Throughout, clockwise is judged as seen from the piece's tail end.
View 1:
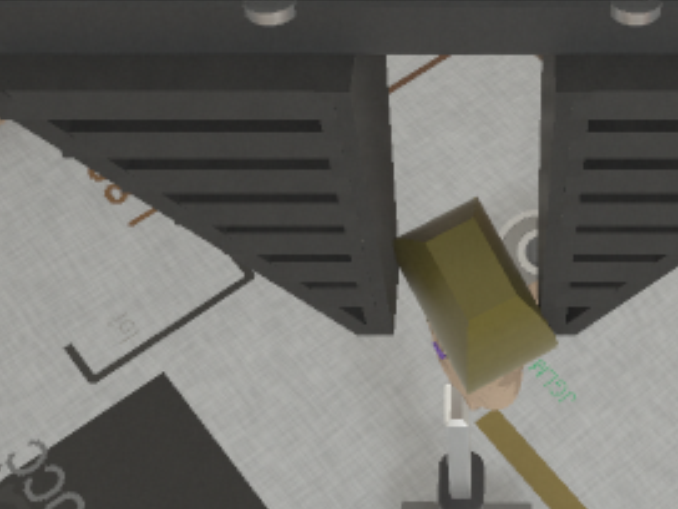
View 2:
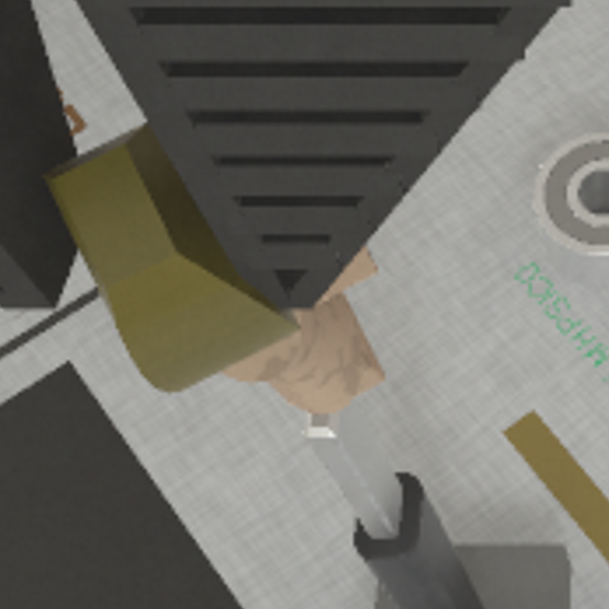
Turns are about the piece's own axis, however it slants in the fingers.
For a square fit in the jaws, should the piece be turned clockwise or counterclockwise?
clockwise
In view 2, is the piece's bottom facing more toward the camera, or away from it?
away
